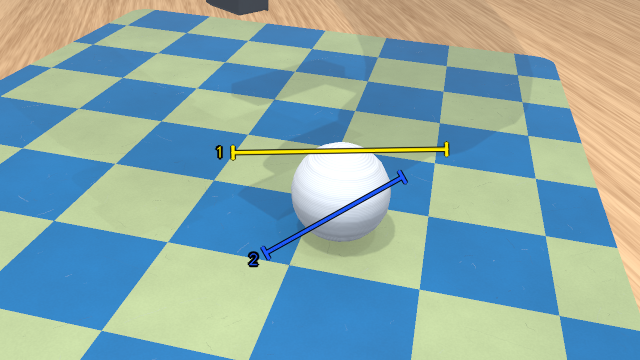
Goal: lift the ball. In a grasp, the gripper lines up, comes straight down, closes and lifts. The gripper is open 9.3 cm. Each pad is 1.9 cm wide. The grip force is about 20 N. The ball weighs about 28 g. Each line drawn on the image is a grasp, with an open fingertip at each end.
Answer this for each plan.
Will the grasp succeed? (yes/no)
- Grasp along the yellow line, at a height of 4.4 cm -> no
